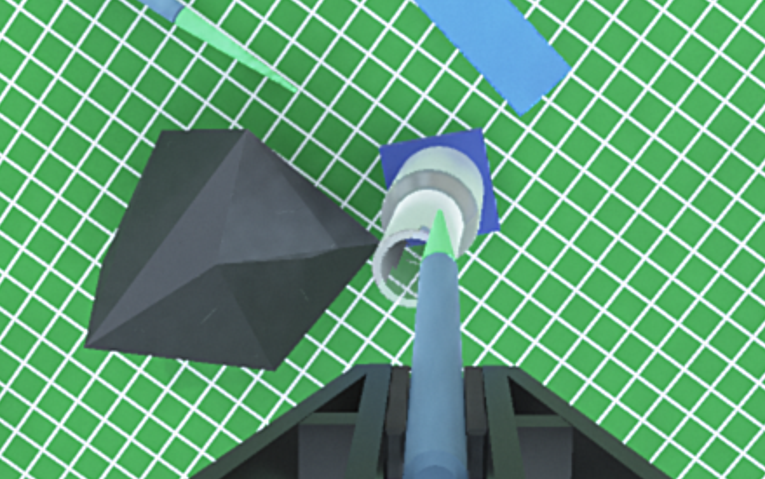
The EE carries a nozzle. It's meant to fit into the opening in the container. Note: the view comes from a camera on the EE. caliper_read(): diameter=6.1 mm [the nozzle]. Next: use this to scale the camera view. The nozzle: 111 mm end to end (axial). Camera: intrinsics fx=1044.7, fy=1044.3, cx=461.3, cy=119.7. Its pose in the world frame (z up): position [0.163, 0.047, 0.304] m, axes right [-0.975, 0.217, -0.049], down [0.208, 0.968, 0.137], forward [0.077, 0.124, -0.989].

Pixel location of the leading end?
(439, 212)

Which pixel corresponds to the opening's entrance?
(412, 269)

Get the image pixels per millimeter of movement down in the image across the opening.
4.6

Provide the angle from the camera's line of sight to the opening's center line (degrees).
17 deg

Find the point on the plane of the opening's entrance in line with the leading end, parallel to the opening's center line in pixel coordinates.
(444, 198)

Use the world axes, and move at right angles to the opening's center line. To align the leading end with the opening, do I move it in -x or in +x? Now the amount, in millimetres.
+x, 10 mm

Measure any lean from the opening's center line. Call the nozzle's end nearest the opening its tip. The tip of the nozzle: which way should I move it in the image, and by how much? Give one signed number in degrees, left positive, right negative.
-4°

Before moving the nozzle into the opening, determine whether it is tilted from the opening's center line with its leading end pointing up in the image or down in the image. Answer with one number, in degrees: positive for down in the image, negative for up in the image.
0

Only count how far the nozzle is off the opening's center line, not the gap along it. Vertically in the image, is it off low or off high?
High

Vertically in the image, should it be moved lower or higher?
Lower

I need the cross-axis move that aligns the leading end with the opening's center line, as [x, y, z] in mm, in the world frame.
[10.0, 13.7, 0.0]

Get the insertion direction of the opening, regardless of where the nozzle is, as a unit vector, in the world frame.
[0.00, 0.00, -1.00]
